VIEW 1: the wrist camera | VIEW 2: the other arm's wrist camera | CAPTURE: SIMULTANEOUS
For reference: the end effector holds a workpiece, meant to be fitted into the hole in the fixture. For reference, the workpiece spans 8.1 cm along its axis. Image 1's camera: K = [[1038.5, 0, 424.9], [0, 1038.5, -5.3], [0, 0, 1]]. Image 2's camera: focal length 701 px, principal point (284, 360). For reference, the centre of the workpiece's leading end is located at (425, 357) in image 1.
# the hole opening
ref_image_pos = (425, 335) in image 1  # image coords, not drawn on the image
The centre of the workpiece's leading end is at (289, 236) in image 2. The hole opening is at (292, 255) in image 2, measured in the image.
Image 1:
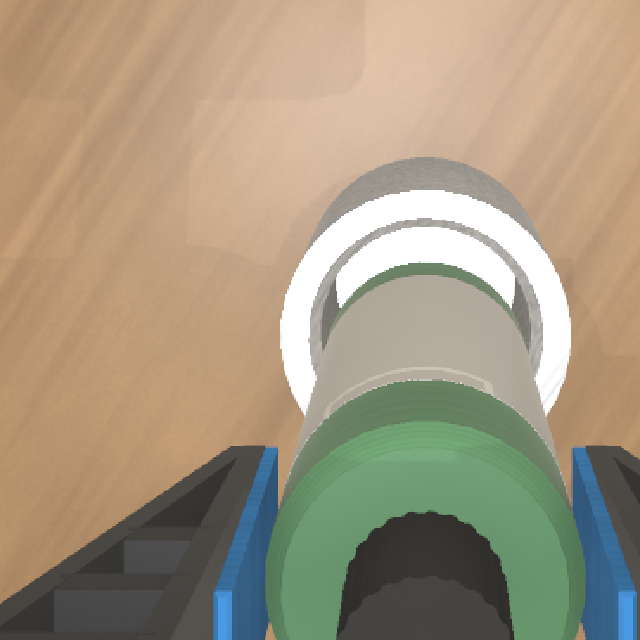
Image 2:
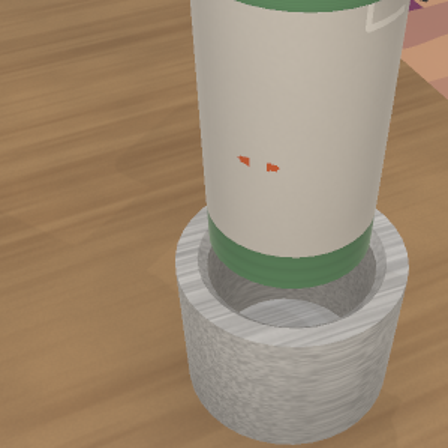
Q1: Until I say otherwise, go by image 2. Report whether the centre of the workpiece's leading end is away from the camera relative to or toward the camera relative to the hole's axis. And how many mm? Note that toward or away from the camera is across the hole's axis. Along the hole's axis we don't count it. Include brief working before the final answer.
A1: Image 2: leading end at (289, 236), hole at (292, 255)
Image 1: leading end at (425, 357), hole at (425, 335)
Let g be the gap along the axis, d the offset away from image 2's camera, and s the offset to the right in image 2
s ≈ -0.7 mm
In image 2 it looks 4.0 mm out along the axis: 0.72 g + 0.7 d = 4.0
In image 1 it looks 3.6 mm out along the axis: 0.31 g - 0.84 d - 0.44 s = 3.6
Solving: g = 6.9 mm, d = -1.4 mm
Answer: toward, 1.4 mm
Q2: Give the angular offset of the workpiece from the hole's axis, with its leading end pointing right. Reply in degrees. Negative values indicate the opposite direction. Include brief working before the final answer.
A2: Leading end at (289, 236)
30 mm back along its center line: (295, 109)
If it were straight, that would be at (295, 109)
The difference has a component of 0.1 px left
At about 5.65 px/mm, that's 0.1 / 5.65 = 0.0 mm
Its rear end leans asin(0.0 / 30) = 0° that way
Answer: 0
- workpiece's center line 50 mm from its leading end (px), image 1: (425, 501)
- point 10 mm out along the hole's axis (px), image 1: (425, 355)
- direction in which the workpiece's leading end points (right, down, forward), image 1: [0.00, 0.00, 1.00]
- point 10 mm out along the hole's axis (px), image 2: (293, 220)
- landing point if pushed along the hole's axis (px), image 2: (288, 259)
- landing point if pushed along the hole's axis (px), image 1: (425, 344)
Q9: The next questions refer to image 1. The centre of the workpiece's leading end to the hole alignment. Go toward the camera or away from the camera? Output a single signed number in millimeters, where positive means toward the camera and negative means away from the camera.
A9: 1.5
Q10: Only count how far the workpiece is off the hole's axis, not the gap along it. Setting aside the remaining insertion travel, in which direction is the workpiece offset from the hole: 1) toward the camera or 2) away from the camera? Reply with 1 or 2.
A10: 2
